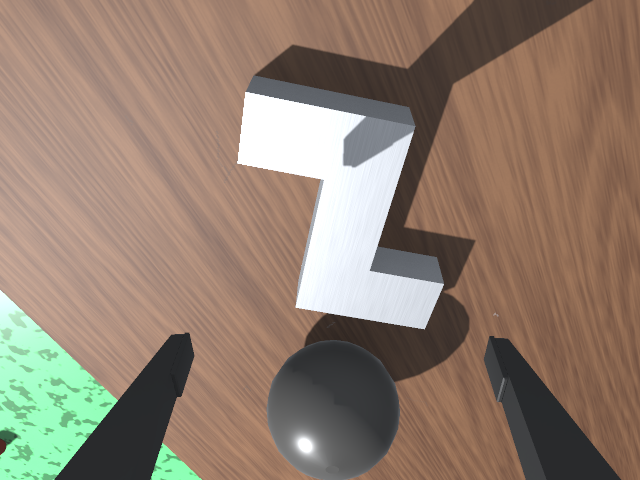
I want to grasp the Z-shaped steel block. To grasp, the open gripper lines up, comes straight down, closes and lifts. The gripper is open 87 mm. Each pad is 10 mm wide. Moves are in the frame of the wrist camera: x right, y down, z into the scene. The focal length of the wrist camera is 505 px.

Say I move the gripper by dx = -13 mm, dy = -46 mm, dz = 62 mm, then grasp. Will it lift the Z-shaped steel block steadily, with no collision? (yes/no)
yes

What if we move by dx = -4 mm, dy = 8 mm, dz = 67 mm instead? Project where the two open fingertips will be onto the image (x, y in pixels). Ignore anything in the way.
[223, 329] and [425, 331]

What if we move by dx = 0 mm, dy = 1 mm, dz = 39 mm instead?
[218, 325] and [451, 328]
